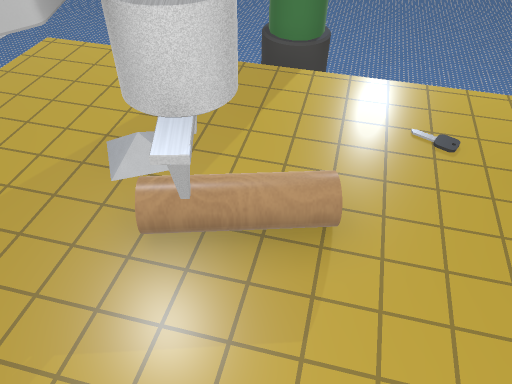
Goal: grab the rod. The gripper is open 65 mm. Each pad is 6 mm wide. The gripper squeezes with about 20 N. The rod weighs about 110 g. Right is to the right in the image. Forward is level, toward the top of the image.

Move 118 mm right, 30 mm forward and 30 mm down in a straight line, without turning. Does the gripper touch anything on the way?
Yes
